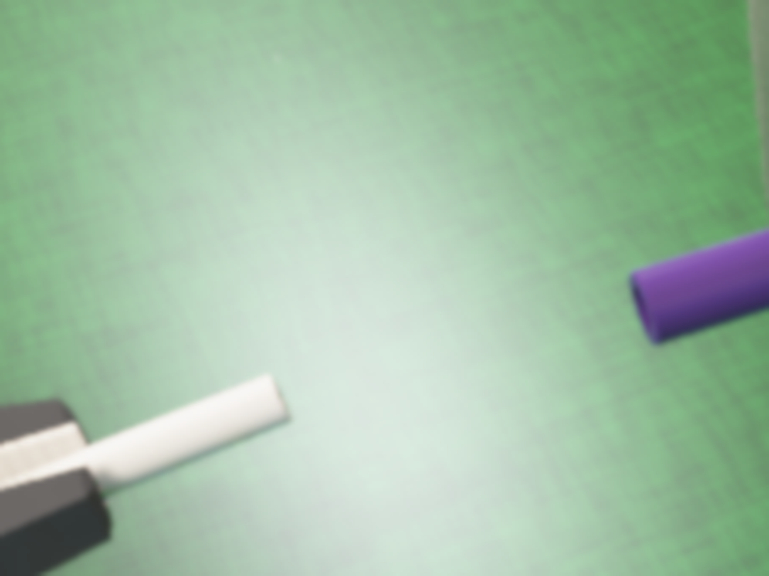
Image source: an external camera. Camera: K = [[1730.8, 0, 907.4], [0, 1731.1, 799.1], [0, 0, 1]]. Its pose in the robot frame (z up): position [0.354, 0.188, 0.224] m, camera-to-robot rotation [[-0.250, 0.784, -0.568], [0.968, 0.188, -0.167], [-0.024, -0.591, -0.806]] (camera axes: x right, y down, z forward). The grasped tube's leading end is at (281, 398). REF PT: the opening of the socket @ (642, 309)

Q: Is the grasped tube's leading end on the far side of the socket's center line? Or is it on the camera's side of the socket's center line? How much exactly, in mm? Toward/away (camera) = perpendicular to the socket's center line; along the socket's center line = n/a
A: Unclear from this view: somewhere between 7.0 mm to the camera's side and 6.0 mm to the far side. I'd look again from closer, or from another side.

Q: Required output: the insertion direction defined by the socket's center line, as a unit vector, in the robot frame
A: [-0.64, 0.76, 0.00]

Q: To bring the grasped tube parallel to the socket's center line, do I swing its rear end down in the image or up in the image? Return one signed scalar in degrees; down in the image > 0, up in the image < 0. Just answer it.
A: -5

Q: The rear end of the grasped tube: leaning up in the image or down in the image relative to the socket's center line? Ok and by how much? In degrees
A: 5 deg down

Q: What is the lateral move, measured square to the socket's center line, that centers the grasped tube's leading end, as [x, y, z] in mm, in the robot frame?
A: [1.6, 1.3, -2.8]

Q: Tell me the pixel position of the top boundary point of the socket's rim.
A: (634, 285)

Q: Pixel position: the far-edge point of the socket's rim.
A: (637, 310)

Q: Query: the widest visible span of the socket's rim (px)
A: 50

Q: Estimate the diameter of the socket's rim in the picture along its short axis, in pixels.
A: 9

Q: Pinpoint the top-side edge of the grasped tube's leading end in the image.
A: (270, 375)

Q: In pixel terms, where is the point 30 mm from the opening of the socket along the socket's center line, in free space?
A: (469, 363)

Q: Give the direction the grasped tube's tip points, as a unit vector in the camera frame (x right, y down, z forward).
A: [0.90, -0.41, 0.13]

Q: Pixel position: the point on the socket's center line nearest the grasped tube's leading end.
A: (290, 420)

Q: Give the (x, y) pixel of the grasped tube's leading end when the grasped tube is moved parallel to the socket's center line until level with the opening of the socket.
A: (635, 289)
